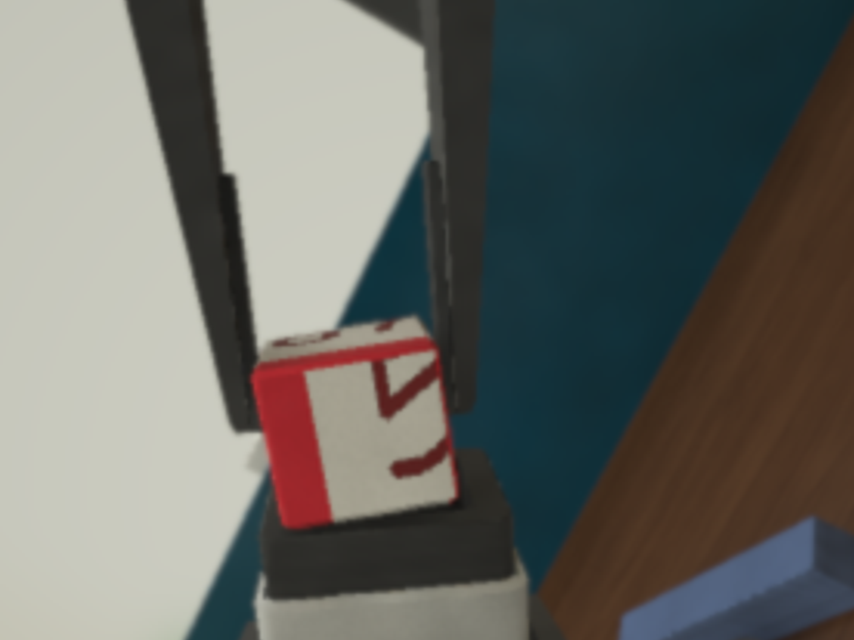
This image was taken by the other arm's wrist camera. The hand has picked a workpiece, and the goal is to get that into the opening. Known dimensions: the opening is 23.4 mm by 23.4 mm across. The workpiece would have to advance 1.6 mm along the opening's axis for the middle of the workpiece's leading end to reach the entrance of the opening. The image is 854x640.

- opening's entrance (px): [383, 487]
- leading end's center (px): [368, 489]
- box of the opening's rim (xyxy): [294, 456, 476, 525]
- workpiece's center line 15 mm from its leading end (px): [349, 381]
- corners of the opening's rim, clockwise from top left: [303, 469], [458, 456], [476, 508], [294, 525]
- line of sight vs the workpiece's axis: 71.4°
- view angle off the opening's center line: 71.2°
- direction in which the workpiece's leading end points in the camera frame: [0.14, 0.93, 0.34]
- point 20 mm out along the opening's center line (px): [370, 346]
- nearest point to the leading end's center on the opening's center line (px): [382, 476]
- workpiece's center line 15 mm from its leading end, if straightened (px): [358, 380]

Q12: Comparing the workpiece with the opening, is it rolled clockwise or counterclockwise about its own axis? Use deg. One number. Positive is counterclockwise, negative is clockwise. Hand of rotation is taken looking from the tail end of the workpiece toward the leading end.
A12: +1.8

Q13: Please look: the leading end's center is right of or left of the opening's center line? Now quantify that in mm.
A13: 2 mm left

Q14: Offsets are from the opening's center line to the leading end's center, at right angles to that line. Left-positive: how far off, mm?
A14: 2 mm

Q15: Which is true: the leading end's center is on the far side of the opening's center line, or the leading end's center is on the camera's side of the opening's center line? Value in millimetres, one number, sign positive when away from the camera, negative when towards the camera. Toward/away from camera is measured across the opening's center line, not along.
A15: -5

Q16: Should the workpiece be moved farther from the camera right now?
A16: Yes
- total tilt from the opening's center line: 4.4°
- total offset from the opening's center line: 5 mm
